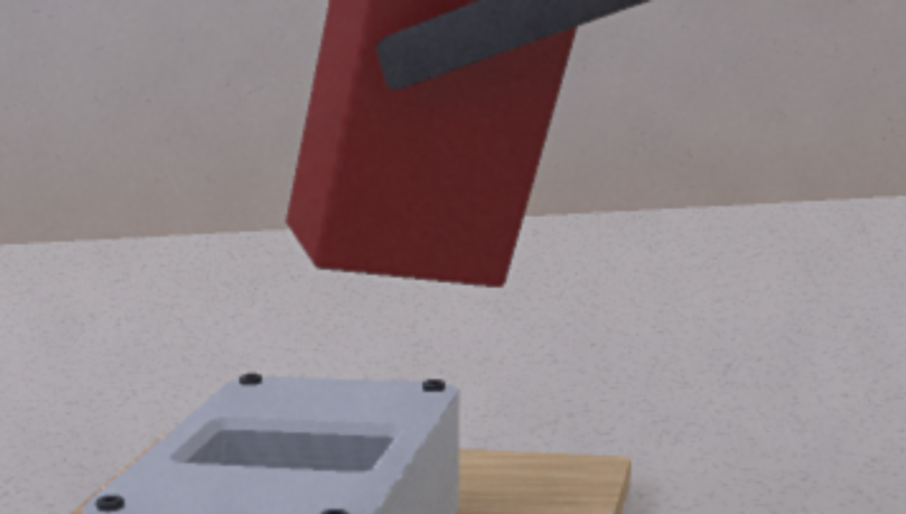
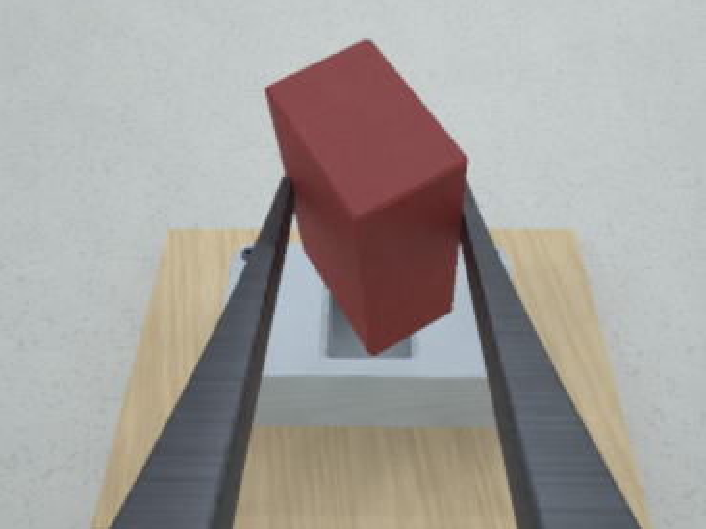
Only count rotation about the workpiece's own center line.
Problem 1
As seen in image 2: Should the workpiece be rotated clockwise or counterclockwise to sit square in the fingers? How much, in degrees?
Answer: 31° clockwise
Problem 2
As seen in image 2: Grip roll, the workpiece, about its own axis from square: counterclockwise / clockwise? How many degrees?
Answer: 31° counterclockwise
